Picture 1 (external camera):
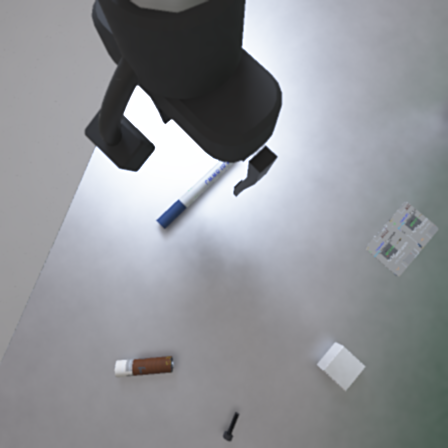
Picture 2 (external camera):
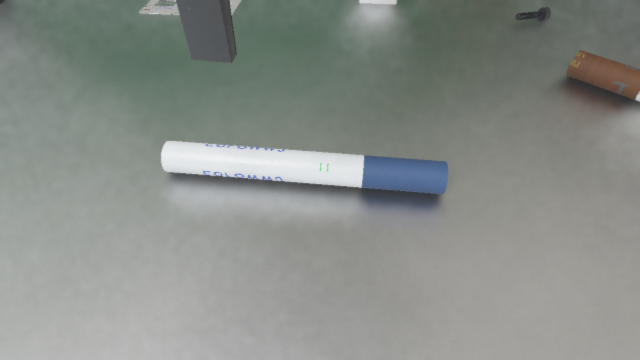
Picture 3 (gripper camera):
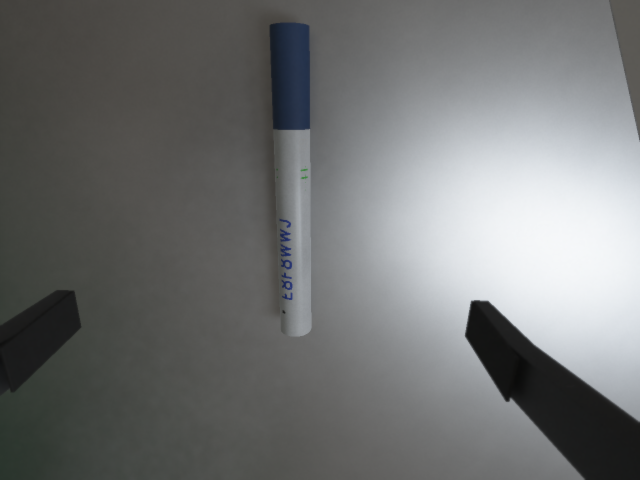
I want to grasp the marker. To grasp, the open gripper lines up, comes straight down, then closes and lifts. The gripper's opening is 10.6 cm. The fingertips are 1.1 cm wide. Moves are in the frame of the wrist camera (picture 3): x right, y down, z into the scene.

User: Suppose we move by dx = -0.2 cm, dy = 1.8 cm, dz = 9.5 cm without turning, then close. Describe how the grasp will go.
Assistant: It's held firmly, and lifts cleanly.
